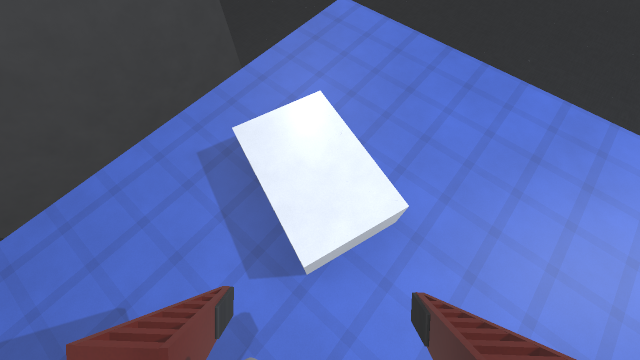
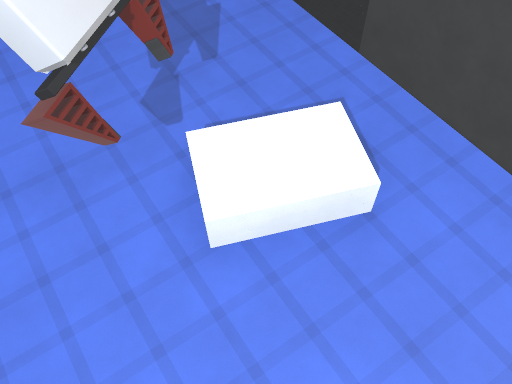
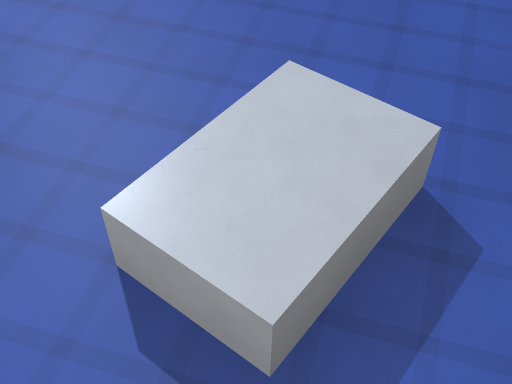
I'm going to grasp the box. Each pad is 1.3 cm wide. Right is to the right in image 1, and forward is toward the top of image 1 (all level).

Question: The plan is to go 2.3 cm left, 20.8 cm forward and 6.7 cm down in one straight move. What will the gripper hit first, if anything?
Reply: The box
